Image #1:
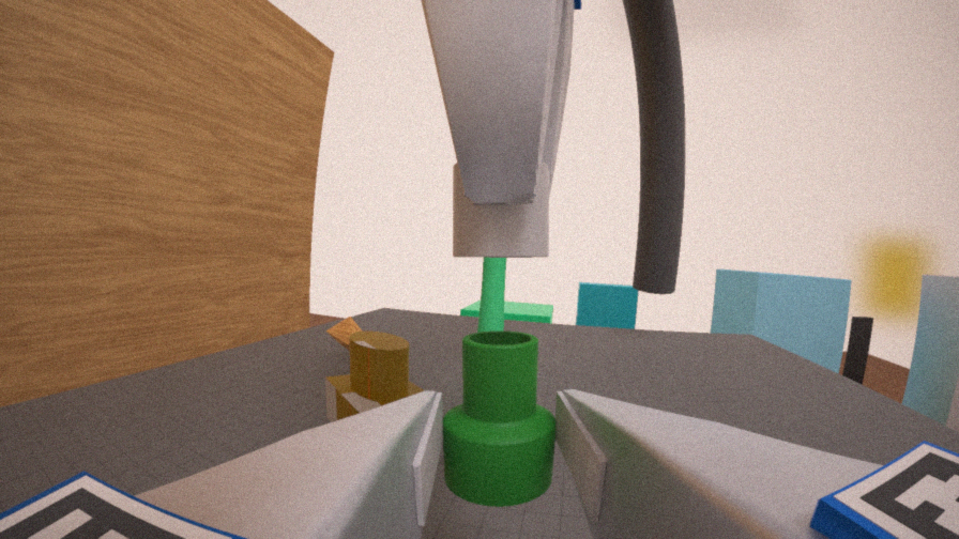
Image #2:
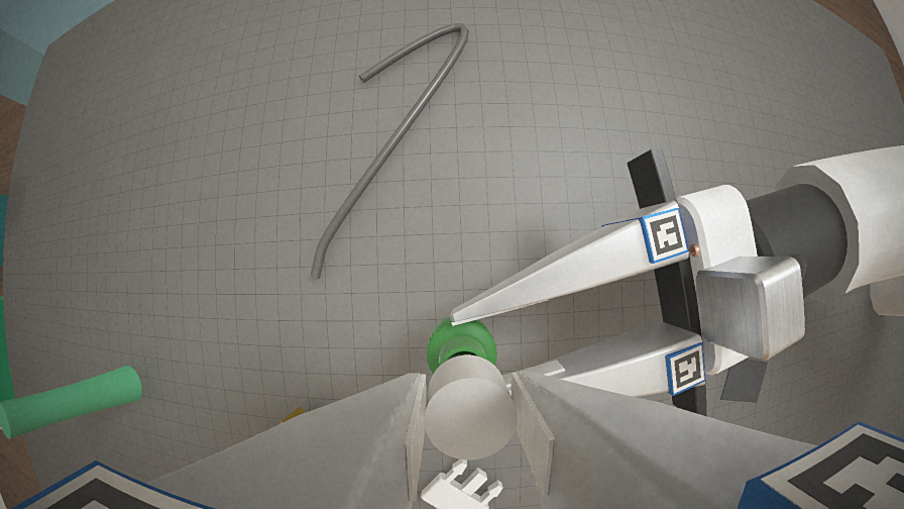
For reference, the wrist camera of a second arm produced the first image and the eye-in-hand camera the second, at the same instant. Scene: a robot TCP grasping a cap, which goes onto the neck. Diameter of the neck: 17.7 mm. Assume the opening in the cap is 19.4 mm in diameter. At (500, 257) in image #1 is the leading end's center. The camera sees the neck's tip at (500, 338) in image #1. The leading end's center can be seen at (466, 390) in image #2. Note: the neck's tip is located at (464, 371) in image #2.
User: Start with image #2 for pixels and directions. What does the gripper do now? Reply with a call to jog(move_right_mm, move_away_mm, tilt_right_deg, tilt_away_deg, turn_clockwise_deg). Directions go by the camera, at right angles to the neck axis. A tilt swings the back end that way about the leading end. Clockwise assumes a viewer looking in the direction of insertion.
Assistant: jog(0.0, 0.0, 0, 0, 0)
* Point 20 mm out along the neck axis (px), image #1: (500, 251)
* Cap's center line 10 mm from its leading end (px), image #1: (500, 213)
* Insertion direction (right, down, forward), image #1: [0.00, 1.00, 0.04]
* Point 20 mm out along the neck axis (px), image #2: (467, 392)
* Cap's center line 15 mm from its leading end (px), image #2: (469, 411)
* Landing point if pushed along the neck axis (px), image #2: (464, 371)
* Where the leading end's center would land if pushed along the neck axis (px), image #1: (500, 338)
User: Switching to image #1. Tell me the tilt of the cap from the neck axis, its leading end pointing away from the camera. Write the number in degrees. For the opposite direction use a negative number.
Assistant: 0
